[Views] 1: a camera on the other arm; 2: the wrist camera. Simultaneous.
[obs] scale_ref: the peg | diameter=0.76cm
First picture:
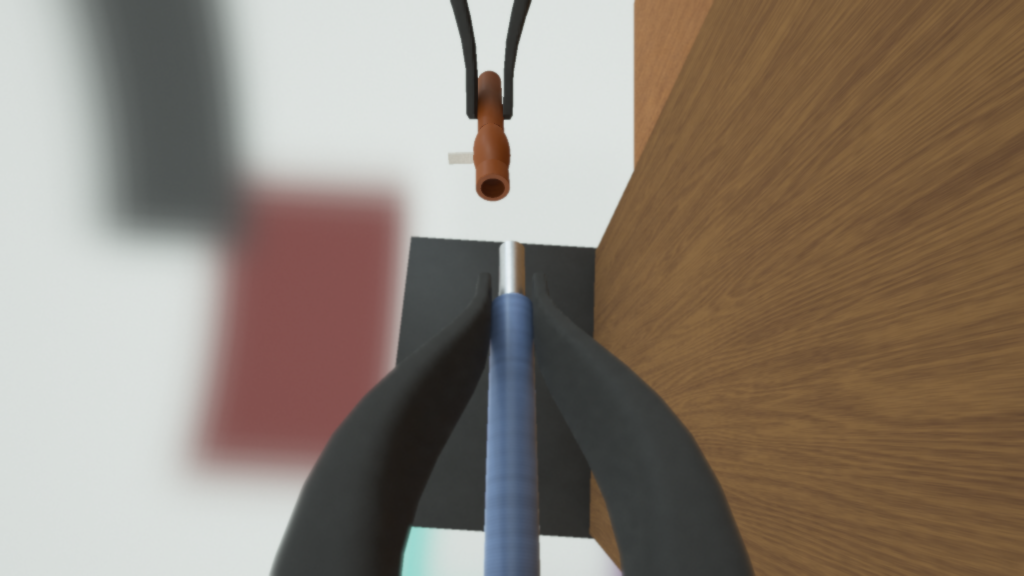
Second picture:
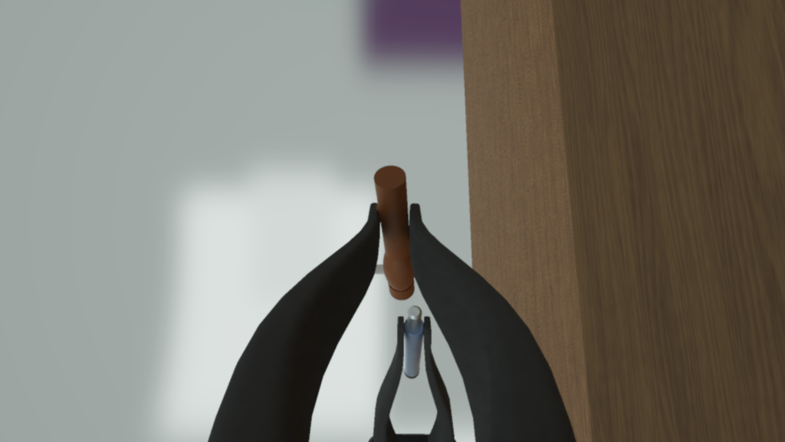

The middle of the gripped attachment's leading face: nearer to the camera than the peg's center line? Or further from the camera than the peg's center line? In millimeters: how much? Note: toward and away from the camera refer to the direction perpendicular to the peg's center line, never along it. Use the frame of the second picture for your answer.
0 mm
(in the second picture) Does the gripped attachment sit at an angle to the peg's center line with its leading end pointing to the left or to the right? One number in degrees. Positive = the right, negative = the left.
3
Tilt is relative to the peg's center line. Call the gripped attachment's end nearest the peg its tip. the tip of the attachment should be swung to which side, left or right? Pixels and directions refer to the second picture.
left
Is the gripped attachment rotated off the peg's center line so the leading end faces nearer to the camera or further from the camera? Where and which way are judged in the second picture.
Nearer
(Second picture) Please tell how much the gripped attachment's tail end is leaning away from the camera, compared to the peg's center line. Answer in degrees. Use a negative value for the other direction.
4
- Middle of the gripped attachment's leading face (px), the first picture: (492, 188)
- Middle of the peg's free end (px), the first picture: (512, 246)
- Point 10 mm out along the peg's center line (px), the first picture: (512, 222)
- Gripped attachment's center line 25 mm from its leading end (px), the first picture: (491, 146)
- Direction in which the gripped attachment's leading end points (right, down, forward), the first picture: [0.04, 0.74, -0.67]
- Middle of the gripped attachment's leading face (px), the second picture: (401, 289)
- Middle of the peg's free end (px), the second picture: (414, 311)
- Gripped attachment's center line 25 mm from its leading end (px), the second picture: (398, 260)
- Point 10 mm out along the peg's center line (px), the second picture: (415, 304)
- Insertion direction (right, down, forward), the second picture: [0.03, 0.55, 0.84]
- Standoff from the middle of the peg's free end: 27 mm
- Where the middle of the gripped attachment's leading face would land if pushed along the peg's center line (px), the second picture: (402, 310)
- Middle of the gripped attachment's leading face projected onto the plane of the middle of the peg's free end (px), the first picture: (490, 247)
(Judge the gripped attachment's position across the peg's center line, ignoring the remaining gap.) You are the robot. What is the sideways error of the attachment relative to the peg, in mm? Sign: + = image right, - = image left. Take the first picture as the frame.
-6 mm
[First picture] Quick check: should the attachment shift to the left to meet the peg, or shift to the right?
It should shift to the right.
